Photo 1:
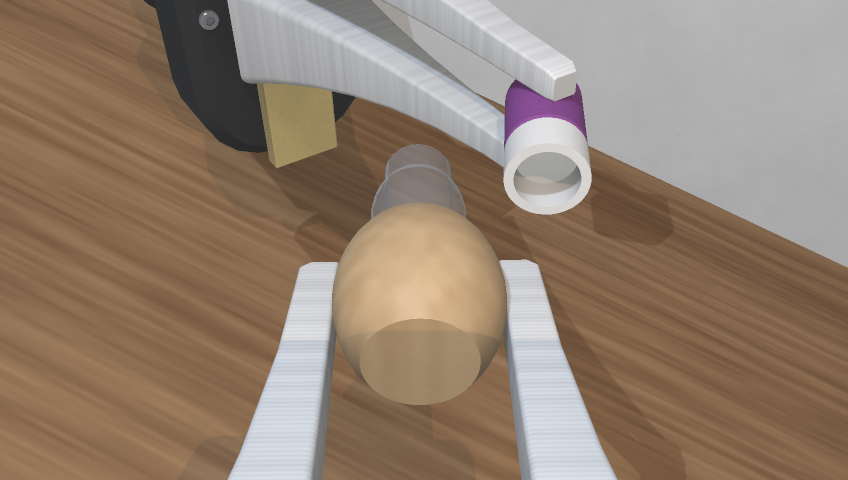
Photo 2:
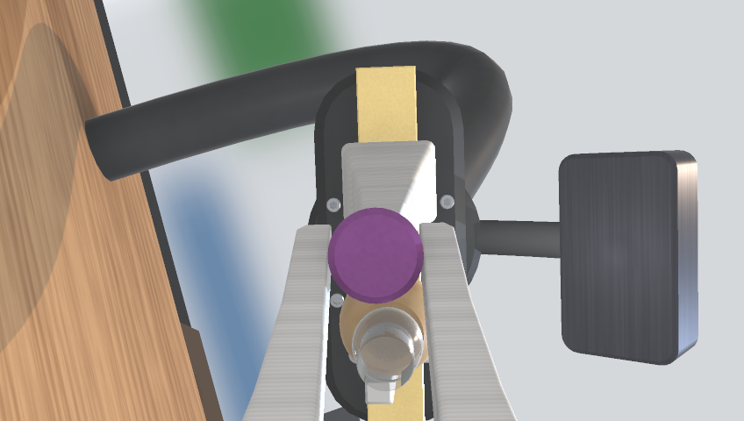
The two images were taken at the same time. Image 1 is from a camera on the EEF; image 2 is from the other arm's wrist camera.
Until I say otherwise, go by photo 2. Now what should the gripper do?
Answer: Swing the grasped component's back end 2.8 degrees left and 5.7 degrees down in the image, pivoting on its tip. Move the grasped component 1.6 mm left and 19.4 mm up in the image. Then guide it straight in.
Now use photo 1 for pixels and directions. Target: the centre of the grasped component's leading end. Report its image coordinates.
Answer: [418, 171]
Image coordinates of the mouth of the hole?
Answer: [547, 180]
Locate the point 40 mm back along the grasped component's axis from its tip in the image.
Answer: [420, 360]
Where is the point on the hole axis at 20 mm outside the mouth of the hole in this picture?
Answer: [551, 268]
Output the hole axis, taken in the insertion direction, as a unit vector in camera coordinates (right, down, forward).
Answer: [0.09, -0.64, 0.77]
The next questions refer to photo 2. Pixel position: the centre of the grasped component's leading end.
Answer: [385, 363]
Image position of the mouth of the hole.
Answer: [375, 248]
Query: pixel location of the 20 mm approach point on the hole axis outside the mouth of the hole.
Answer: [375, 244]
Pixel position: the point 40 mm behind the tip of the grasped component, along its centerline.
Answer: [391, 310]
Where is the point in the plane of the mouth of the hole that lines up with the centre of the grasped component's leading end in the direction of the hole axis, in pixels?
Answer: [385, 364]
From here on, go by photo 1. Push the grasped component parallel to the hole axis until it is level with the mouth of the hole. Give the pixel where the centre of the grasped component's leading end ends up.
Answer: [418, 168]
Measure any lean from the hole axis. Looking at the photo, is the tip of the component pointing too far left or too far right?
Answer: It's pointing too far left.
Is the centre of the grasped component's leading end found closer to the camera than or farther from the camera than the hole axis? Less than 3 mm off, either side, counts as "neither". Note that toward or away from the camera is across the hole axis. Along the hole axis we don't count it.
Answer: neither
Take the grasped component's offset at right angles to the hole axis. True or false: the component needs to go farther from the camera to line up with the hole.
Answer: True
